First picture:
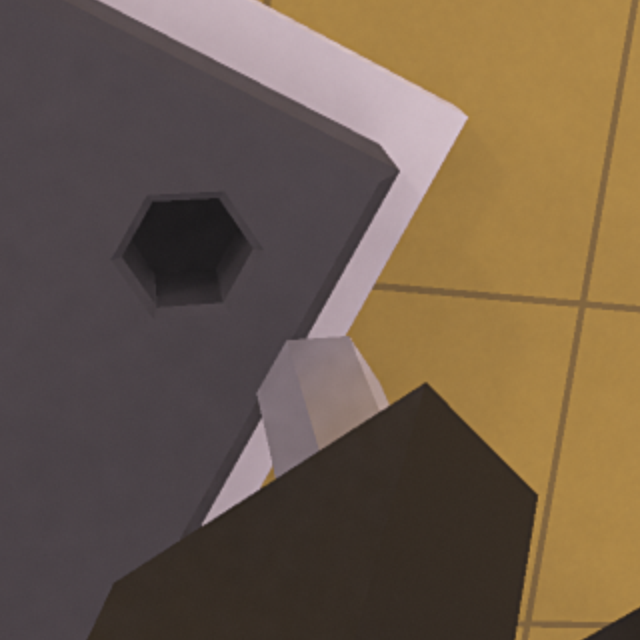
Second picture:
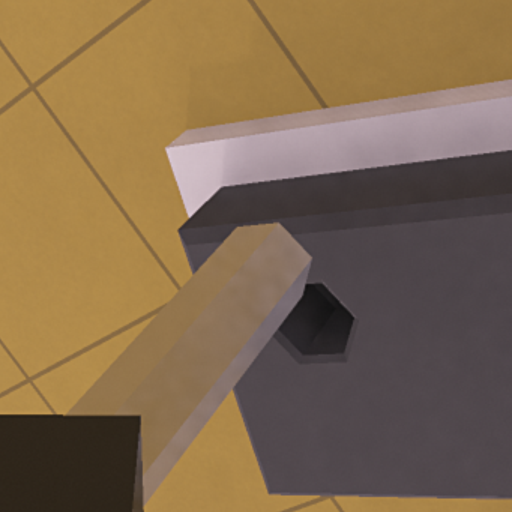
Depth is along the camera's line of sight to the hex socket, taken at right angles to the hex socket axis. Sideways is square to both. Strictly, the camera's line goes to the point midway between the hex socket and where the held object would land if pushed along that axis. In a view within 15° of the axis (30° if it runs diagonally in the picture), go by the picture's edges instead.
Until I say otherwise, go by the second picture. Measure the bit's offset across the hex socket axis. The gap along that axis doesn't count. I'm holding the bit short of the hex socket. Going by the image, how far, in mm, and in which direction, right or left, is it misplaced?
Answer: 6.2 mm, left
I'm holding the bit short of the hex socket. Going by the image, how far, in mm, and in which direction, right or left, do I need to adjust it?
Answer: 6.2 mm, right
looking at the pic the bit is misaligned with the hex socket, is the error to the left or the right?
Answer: to the left
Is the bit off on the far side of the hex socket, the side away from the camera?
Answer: No
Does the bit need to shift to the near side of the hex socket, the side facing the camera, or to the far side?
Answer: far
